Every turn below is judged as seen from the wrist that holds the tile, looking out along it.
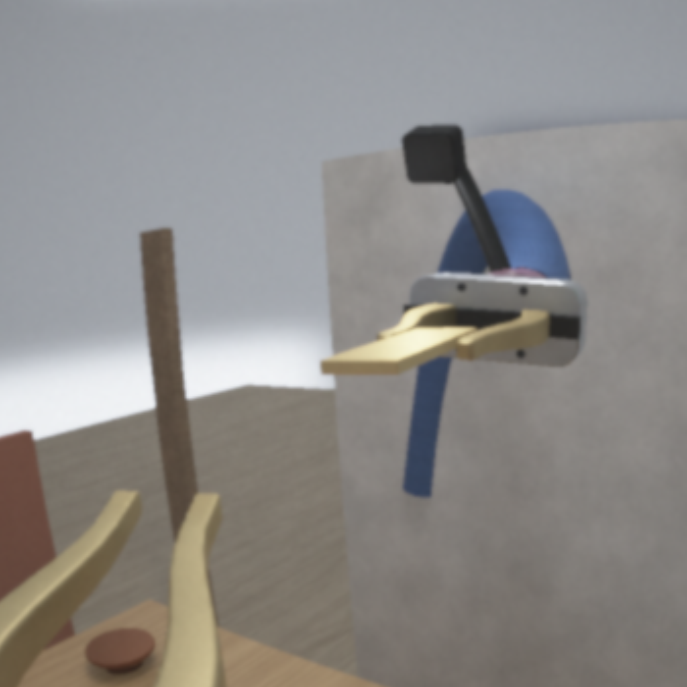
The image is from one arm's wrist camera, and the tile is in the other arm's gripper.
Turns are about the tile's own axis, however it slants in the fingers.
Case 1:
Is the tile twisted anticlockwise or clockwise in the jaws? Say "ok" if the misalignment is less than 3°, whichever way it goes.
clockwise
